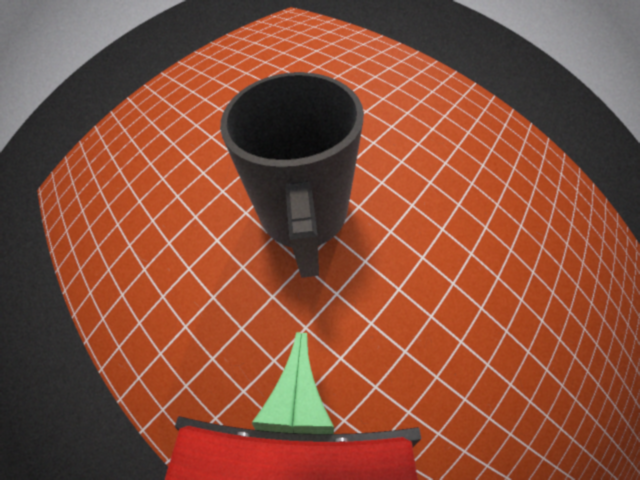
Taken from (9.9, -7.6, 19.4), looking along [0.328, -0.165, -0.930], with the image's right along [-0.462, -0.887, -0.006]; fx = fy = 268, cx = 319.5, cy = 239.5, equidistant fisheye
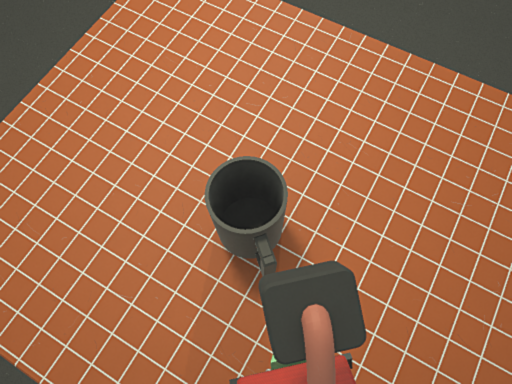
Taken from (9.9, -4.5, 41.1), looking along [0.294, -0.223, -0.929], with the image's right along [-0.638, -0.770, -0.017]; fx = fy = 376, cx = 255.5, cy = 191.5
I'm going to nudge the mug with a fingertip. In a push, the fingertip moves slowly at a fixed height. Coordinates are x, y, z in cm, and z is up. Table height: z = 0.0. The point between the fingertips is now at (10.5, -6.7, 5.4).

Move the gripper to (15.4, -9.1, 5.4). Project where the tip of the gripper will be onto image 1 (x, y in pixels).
(300, 239)

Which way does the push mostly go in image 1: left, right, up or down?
up

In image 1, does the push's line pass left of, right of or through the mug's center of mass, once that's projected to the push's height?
Through it

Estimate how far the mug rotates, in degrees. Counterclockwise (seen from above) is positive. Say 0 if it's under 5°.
0

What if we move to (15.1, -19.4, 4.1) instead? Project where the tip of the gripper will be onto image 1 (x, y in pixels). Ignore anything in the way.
(434, 187)

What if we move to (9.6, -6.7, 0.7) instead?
(313, 351)

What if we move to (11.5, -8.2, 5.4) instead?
(317, 309)

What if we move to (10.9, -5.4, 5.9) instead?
(273, 343)

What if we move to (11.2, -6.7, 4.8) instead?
(296, 327)

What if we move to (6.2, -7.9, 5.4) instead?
(361, 399)
